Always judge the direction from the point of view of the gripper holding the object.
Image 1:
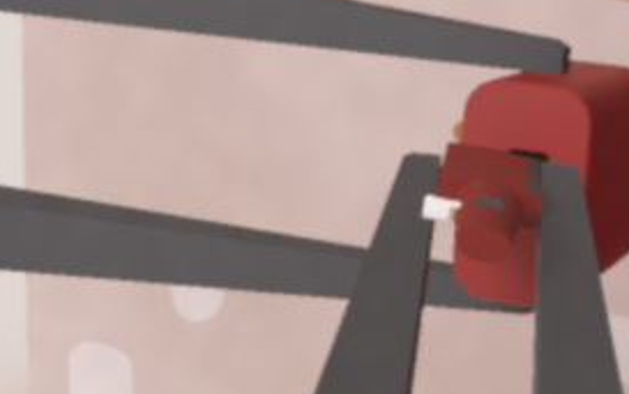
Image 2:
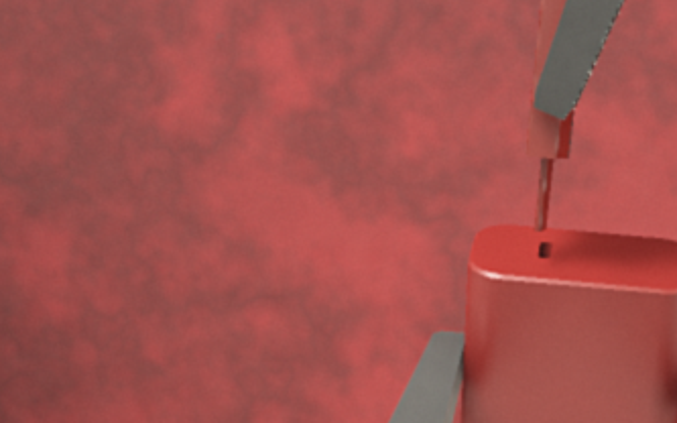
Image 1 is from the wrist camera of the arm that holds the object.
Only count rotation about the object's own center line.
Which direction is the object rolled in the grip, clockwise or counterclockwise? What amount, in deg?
Clockwise, 7°
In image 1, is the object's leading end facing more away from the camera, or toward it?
Away
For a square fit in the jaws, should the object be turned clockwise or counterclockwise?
Counterclockwise
